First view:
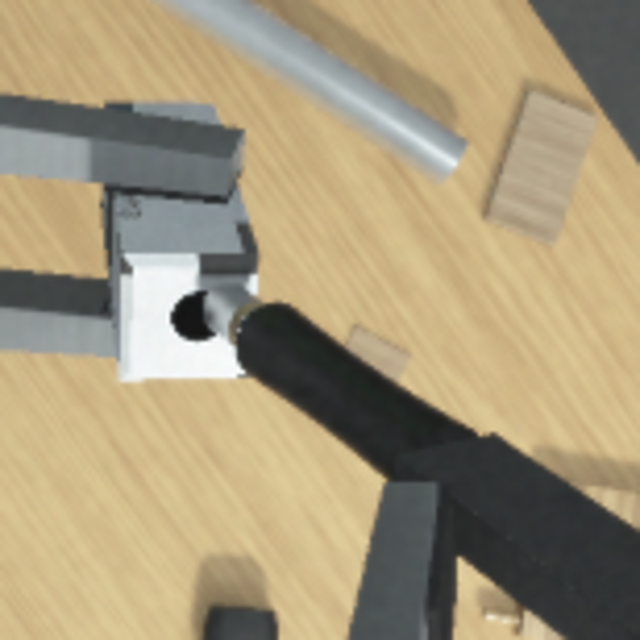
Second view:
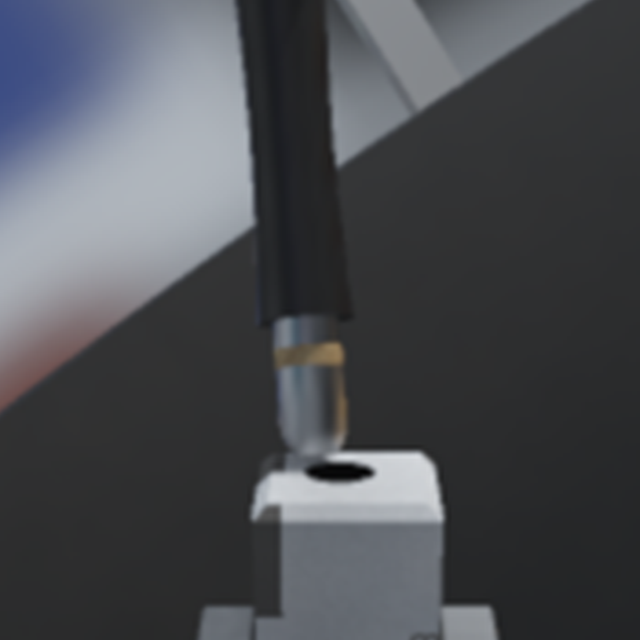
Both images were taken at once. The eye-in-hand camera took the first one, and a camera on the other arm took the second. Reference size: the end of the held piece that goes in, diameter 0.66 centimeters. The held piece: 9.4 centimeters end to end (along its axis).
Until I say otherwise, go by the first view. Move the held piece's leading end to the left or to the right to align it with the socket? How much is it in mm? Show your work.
Tip at (218, 302), socket at (198, 316)
Gap along the axis ≈ 0.9 mm
Pushed straight in, it lands at (218, 299)
Its miss has a component of 22.8 px to the right
Scale that way ≈ 7.95 px/mm
Offset = 22.8 / 7.95 = 2.9 mm
So: left, 2.9 mm
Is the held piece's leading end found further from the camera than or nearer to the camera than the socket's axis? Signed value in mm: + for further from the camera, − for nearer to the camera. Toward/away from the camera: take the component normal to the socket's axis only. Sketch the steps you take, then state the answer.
The first view: tip at (218, 302), socket at (198, 316)
The second view: tip at (316, 455), socket at (340, 472)
Let g be the gap along the axis, d the offset away from the first view's camera, and s the offset to the right in the first view
s ≈ 2.9 mm
In the first view it looks -1.2 mm out along the axis: 0.45 g + 0.89 d - 0.01 s = -1.2
In the second view it looks 1.6 mm out along the axis: 0.94 g + 0.08 d + 0.32 s = 1.6
Solving: g = 0.9 mm, d = -1.8 mm
So: -1.8
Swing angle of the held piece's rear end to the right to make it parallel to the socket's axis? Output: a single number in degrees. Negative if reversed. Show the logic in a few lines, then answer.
Tip at (218, 302)
50 mm back along its center line: (444, 468)
If it were straight, that would be at (275, 525)
The difference has a component of 180.0 px to the right
At about 9.99 px/mm, that's 180.0 / 9.99 = 18.0 mm
Its rear end leans asin(18.0 / 50) = 21° that way, so its tip points to the left
So: -21
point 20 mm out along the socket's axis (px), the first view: (215, 394)
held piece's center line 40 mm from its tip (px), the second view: (286, 71)
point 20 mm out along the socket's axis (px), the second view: (339, 272)
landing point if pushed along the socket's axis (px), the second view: (316, 464)
